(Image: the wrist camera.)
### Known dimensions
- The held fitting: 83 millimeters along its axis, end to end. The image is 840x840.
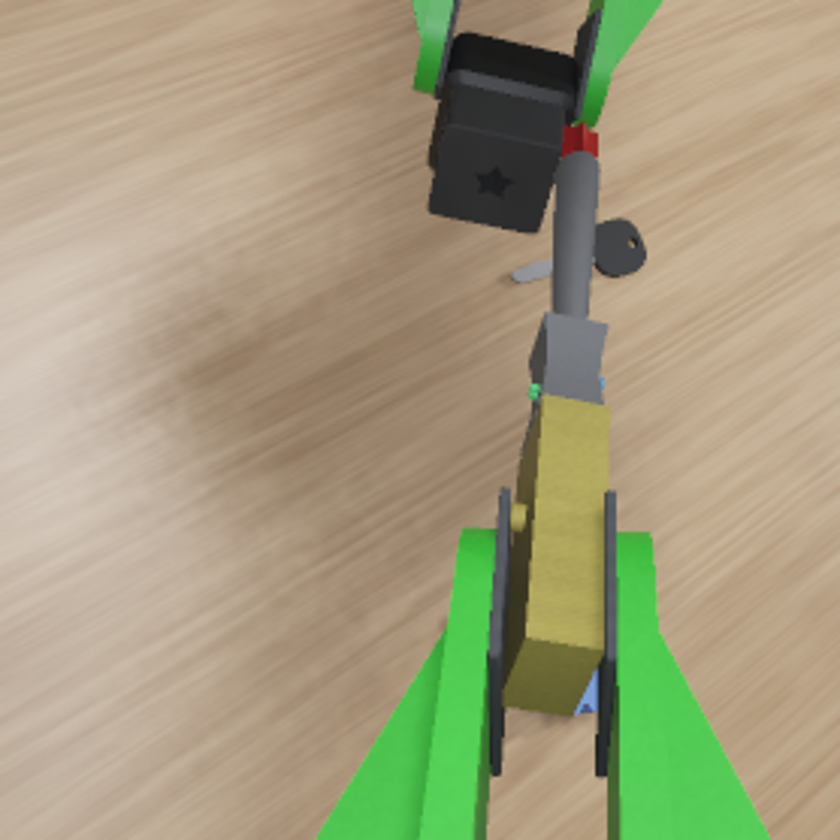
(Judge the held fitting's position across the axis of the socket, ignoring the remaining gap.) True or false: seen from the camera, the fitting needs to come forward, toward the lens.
False

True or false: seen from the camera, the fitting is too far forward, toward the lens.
True

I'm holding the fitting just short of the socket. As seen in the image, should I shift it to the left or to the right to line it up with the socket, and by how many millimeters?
To the left, 12 mm

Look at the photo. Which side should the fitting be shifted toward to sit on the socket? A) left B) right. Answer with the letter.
A

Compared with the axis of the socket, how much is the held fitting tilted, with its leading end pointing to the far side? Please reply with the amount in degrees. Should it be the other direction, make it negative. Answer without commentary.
0

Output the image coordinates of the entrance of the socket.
x=493, y=182

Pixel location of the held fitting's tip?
x=579, y=133

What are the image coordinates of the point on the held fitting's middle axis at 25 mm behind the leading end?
x=573, y=251

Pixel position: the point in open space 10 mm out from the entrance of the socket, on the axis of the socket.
x=487, y=226

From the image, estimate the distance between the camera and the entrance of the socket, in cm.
18.5 cm

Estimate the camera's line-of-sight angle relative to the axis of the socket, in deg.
39

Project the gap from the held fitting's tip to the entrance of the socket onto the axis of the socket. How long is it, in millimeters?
1 mm

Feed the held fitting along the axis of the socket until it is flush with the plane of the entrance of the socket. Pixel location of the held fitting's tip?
x=579, y=130
